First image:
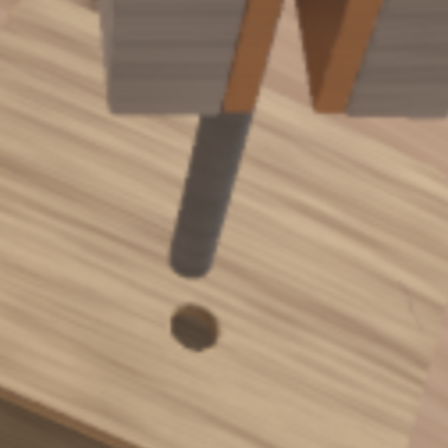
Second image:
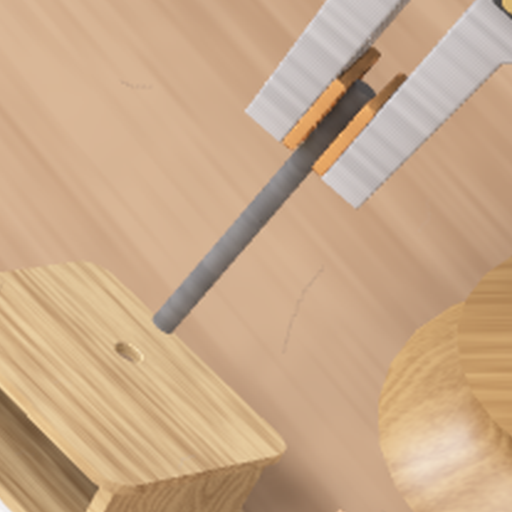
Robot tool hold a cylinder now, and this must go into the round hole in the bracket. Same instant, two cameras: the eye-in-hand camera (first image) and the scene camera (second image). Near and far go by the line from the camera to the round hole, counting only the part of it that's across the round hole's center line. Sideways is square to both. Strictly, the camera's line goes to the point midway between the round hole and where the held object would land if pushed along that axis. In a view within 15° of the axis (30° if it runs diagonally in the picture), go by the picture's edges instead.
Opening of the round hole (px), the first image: [194, 327]
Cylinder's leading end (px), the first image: [190, 259]
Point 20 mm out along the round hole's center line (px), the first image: [261, 227]
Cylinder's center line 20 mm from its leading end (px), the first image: [218, 148]
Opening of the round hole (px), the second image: [128, 352]
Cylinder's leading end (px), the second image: [162, 324]
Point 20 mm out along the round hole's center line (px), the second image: [177, 262]
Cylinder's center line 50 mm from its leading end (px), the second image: [336, 122]
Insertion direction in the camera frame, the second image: [-0.37, 0.76, 0.53]
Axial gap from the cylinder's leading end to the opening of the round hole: 9 mm
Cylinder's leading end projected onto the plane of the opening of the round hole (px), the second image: [139, 366]
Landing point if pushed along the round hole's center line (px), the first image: [162, 305]
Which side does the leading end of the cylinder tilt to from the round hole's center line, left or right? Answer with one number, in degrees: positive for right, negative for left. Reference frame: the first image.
8
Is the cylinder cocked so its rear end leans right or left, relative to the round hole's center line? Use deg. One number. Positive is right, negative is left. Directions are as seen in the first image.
-8
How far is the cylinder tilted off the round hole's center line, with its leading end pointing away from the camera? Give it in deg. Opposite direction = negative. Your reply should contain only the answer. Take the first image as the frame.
7
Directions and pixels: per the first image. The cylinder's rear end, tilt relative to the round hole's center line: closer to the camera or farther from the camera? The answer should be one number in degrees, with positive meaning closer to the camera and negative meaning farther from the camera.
7
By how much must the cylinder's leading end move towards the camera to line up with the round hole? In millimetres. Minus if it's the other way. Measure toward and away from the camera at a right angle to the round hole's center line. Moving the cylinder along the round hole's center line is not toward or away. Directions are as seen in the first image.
0
